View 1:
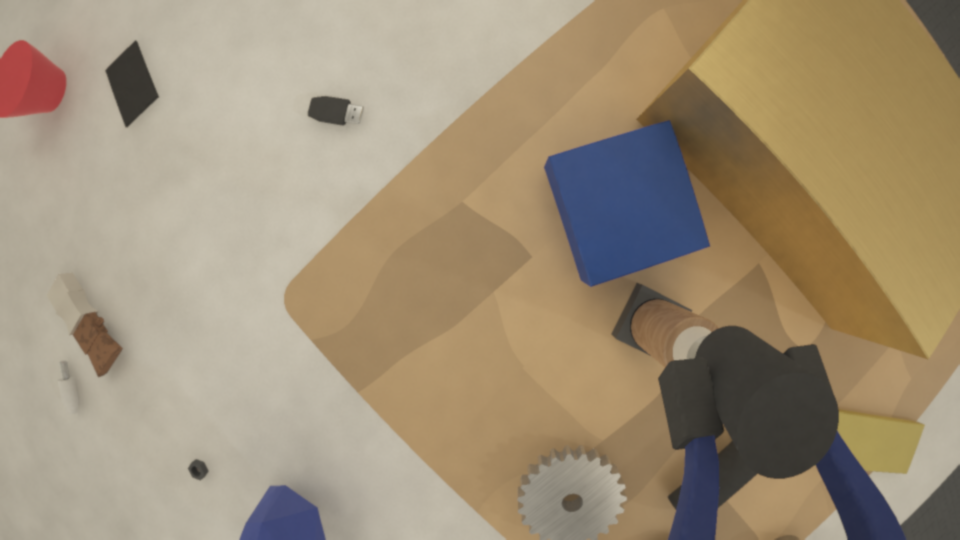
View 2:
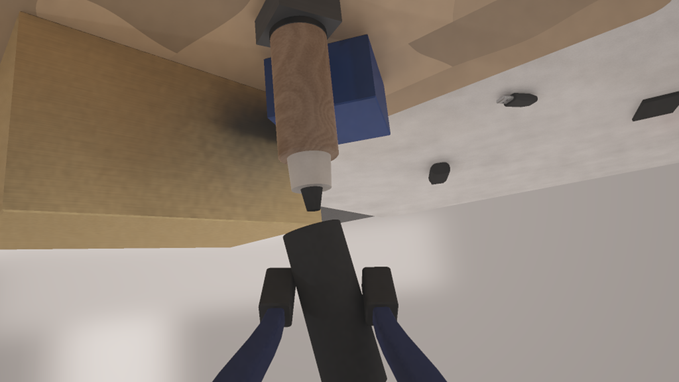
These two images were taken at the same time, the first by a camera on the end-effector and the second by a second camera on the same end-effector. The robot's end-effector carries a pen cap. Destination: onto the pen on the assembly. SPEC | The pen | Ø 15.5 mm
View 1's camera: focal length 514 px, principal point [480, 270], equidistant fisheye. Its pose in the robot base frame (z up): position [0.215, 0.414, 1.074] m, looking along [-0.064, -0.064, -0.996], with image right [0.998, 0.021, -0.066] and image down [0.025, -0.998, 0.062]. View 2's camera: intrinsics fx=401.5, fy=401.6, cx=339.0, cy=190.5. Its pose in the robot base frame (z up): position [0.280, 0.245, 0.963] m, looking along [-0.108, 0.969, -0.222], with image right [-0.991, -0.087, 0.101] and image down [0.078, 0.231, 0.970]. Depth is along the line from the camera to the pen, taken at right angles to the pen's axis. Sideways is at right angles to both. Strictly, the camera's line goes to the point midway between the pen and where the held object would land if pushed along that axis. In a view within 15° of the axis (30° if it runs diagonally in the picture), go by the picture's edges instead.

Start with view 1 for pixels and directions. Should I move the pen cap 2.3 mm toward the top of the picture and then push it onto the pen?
No. That move goes the wrong way. Swing the pen cap's tail end 5° toward the top of the picture and 10° away from the viewer, pivoting on its leading end. Shift the pen cap 2.3 mm toward the bottom of the picture. Then guide it straight on.
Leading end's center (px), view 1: [729, 361]
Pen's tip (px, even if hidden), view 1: [717, 364]
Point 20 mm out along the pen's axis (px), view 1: [745, 382]
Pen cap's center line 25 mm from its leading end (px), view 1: [752, 386]
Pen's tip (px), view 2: [313, 210]
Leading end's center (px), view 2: [311, 228]
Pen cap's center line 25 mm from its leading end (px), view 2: [331, 300]
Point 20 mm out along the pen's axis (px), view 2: [318, 269]
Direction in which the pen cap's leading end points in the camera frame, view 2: [-0.29, -0.94, 0.20]
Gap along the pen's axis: 5.8 mm
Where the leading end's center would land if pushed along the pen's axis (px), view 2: [309, 211]
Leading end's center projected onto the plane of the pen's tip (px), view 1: [721, 357]

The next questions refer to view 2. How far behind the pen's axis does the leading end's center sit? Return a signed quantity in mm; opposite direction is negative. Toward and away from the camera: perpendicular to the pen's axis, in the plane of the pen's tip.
1.9

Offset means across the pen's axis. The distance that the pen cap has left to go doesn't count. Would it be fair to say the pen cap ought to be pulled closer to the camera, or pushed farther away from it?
pulled

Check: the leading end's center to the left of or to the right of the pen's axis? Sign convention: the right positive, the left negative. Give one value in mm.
-1.3

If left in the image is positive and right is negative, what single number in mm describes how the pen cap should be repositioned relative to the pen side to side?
-1.3 mm
